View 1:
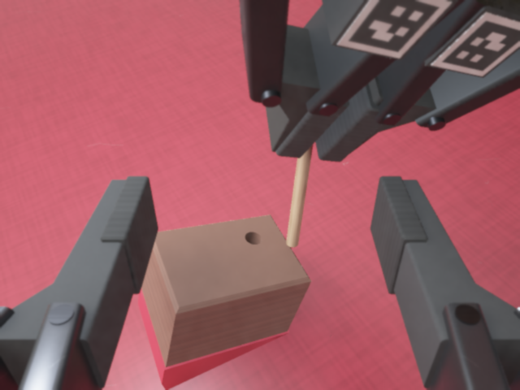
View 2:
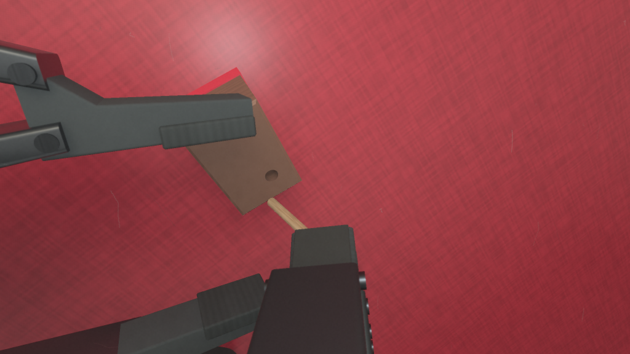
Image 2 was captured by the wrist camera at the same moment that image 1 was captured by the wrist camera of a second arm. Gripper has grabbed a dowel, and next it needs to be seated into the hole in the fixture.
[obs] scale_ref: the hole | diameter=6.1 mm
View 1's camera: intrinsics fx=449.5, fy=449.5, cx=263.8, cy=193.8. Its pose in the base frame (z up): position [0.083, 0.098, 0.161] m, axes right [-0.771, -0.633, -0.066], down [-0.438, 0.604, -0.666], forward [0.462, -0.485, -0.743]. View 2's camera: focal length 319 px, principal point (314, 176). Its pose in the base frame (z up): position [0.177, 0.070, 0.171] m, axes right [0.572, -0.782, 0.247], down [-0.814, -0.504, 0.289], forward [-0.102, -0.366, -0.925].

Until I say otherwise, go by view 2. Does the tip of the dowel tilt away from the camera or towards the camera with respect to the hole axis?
away
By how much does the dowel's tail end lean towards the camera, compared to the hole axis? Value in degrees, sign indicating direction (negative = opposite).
4
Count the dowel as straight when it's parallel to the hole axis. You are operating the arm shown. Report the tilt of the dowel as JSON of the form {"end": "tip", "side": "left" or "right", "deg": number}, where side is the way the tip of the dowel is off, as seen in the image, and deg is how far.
{"end": "tip", "side": "left", "deg": 14}
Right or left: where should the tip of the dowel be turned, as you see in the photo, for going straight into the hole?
right
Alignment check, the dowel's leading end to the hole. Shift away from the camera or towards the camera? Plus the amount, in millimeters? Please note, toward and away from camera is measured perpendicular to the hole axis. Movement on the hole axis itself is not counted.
towards, 12.7 mm
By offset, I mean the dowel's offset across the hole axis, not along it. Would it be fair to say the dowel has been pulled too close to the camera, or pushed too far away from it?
pushed
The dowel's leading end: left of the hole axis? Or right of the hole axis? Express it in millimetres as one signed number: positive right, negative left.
-5.4
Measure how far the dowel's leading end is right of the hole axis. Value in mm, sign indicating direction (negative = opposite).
-5.4
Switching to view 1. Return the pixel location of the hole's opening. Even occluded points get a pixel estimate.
(253, 238)
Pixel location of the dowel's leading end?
(292, 244)
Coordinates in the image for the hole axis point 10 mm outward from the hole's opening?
(259, 217)
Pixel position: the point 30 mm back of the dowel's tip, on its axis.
(303, 167)
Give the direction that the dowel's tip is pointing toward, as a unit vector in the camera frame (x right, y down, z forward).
[-0.09, 0.88, 0.47]
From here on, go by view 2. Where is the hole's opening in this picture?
(271, 175)
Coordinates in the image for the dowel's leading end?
(270, 201)
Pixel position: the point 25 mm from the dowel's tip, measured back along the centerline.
(299, 227)
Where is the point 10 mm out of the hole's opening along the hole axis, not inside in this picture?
(278, 188)
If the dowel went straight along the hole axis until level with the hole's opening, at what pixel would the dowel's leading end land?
(270, 200)
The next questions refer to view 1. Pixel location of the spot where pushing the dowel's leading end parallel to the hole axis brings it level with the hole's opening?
(291, 246)
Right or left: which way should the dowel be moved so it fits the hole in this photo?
left
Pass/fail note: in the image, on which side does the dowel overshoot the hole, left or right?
Right
